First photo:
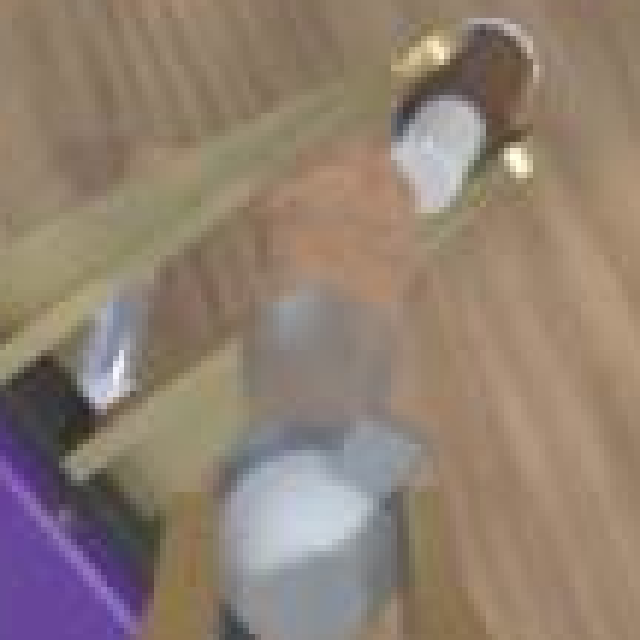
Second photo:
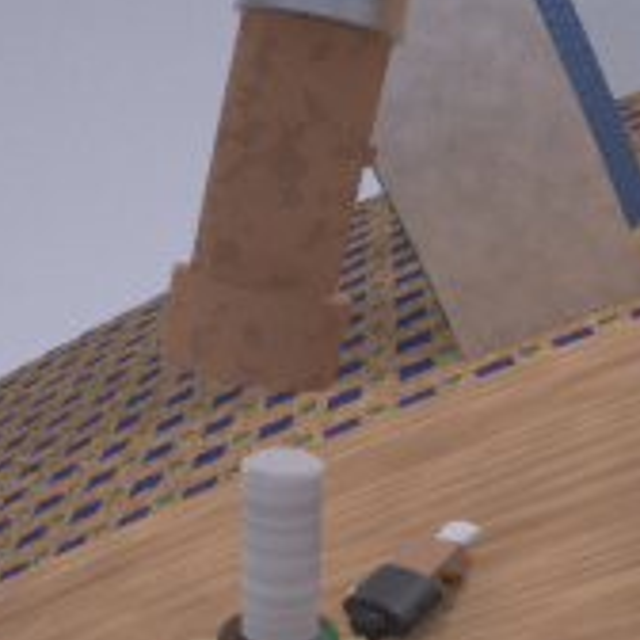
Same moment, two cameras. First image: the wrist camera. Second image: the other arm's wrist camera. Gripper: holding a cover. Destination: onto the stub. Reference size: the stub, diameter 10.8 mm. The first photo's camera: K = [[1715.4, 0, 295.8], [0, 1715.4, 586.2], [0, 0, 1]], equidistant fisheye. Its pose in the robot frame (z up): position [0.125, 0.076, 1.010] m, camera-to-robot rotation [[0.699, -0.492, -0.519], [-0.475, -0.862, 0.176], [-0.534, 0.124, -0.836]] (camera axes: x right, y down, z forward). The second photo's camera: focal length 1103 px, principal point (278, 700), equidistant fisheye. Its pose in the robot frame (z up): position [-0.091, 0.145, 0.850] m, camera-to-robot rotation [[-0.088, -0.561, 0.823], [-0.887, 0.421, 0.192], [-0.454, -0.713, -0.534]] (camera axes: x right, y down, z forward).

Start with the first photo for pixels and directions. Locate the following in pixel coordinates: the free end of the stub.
(418, 180)
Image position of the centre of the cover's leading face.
(339, 211)
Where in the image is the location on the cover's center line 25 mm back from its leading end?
(331, 296)
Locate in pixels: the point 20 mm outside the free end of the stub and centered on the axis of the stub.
(390, 227)
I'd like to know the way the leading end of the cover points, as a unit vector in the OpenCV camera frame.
[0.06, -0.60, 0.80]
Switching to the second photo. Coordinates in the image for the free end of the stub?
(282, 460)
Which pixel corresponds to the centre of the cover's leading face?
(245, 367)
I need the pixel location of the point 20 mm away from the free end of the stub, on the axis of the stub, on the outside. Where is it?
(285, 311)
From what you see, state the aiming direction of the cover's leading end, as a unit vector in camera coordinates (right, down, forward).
[-0.20, 0.86, 0.47]
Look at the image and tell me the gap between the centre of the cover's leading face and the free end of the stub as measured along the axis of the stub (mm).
14.5 mm
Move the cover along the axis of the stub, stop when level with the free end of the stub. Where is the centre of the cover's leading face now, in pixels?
(245, 479)
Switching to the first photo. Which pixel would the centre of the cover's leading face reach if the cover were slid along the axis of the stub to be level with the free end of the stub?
(362, 178)
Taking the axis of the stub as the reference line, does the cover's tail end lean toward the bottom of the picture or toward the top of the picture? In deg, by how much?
Down, 5 degrees
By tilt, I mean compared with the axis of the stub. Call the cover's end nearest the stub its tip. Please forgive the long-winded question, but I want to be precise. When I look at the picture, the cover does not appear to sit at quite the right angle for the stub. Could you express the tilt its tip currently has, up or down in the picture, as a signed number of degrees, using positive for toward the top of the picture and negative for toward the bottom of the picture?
+5°
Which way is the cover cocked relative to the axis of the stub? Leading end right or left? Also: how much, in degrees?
Left, 11 degrees
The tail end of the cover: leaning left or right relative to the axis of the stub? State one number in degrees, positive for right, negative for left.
11
